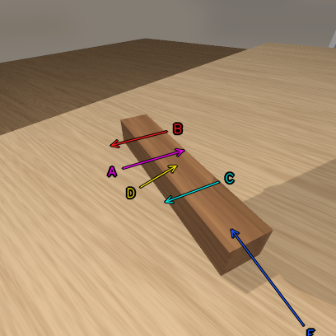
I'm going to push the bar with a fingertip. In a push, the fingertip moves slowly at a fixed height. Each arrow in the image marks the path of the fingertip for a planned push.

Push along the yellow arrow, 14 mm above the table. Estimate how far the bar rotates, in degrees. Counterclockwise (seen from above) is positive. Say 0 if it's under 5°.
0
